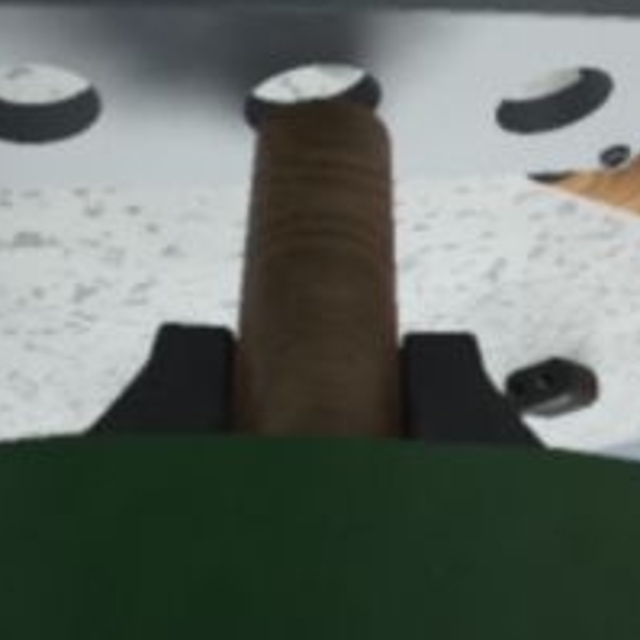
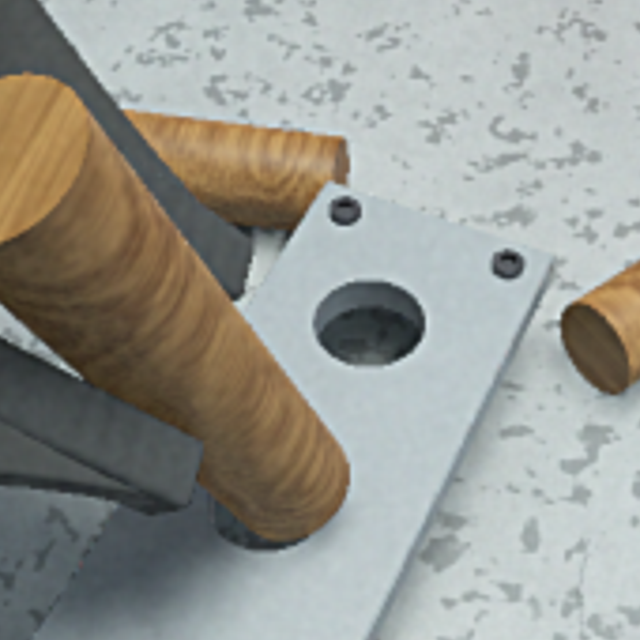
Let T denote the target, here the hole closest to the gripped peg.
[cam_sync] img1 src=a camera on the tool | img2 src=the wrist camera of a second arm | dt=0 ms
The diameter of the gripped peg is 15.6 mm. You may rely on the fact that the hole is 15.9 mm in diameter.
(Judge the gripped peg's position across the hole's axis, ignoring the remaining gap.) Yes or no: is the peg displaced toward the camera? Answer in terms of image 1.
No

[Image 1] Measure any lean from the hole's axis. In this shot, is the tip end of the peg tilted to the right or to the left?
It's tilted to the right.

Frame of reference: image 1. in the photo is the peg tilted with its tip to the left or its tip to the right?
right

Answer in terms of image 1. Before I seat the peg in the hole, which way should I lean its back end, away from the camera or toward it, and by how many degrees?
Away from the camera, by 15 degrees.

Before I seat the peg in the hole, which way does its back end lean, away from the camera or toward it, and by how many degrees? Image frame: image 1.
Toward the camera, by 15 degrees.
